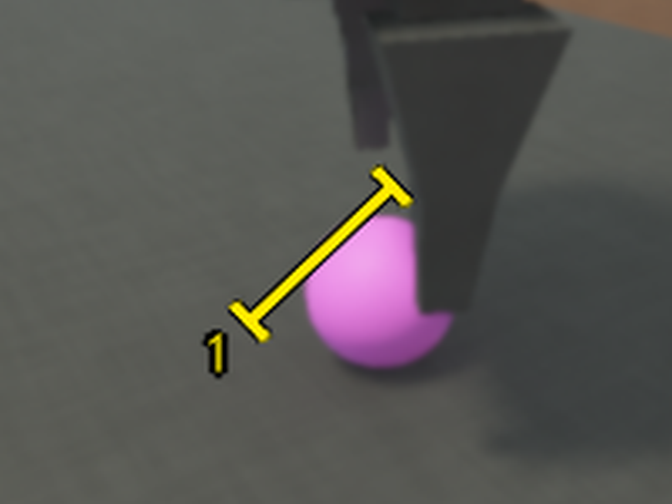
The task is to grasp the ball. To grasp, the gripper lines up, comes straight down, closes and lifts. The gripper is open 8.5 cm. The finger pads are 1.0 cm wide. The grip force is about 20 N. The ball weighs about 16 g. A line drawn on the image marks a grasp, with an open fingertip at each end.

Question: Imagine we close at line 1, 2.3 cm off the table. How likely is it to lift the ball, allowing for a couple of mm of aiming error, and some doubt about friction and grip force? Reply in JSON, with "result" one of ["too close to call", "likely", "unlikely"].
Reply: {"result": "unlikely"}
